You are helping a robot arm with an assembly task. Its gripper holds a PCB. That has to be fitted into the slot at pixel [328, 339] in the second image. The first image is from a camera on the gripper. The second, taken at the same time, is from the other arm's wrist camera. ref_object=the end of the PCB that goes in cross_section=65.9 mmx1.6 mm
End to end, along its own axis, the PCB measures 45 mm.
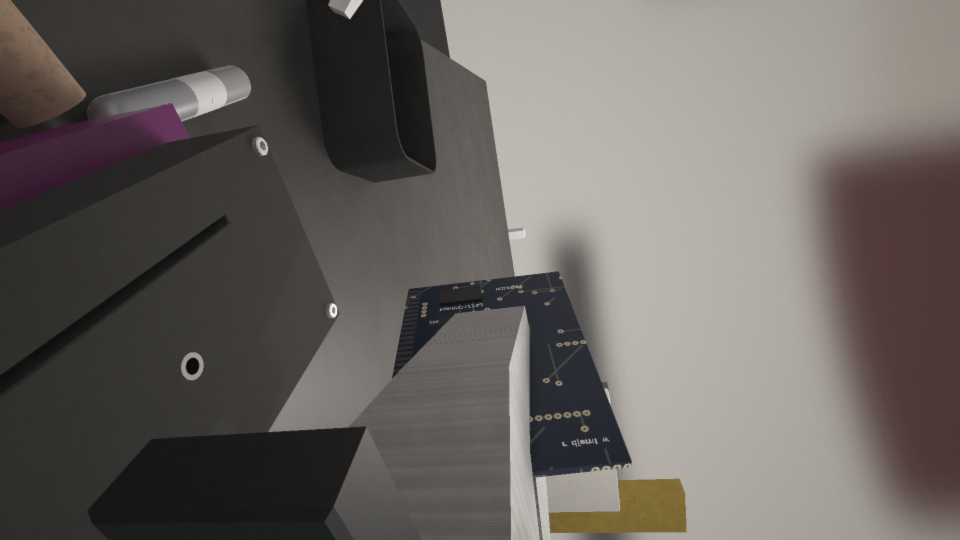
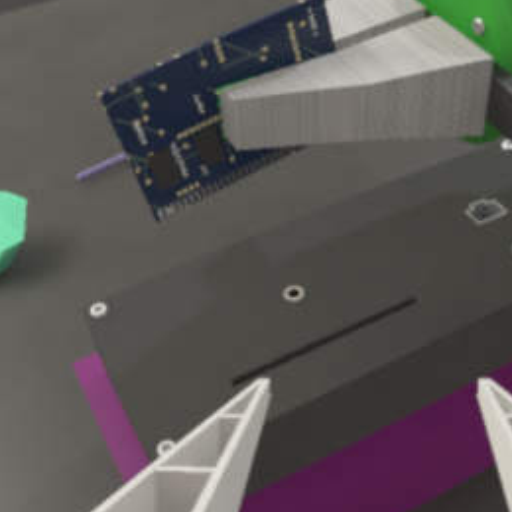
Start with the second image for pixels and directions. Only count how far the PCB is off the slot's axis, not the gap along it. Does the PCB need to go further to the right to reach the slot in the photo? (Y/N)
Y

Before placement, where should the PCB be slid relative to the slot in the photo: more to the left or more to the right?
It should be slid more to the right.

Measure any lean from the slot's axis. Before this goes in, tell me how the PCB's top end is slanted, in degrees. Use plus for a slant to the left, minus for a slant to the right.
+9°

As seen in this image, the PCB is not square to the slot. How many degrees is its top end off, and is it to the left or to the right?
9 degrees, to the left

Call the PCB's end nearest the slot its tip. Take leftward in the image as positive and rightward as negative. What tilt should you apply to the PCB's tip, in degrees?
9°

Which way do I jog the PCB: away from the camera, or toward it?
toward

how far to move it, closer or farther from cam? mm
closer, 27.4 mm
